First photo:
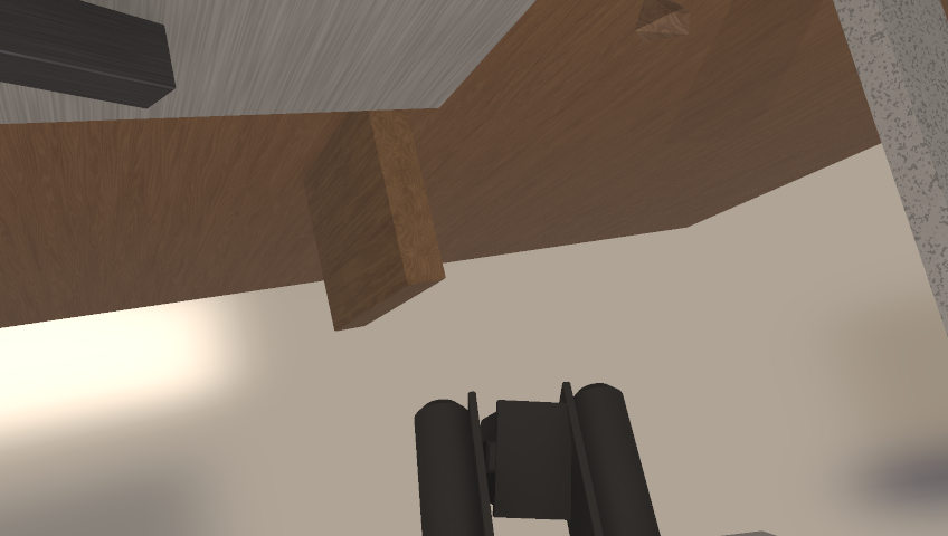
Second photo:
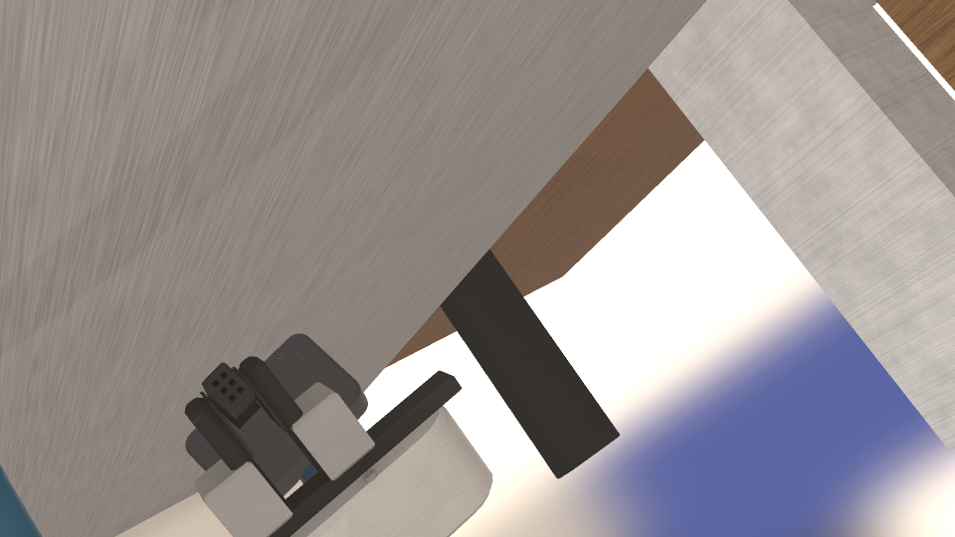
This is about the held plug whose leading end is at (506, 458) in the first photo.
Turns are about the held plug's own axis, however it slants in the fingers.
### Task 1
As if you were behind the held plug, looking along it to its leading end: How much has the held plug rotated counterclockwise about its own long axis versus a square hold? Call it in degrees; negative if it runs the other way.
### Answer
-8
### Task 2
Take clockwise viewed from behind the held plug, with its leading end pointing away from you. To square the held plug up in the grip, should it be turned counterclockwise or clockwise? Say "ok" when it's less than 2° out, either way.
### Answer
counterclockwise
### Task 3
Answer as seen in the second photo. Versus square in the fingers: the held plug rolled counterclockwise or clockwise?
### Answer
counterclockwise
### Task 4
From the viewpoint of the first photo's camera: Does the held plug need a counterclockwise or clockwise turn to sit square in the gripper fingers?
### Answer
counterclockwise
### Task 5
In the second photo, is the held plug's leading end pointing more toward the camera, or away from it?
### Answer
toward
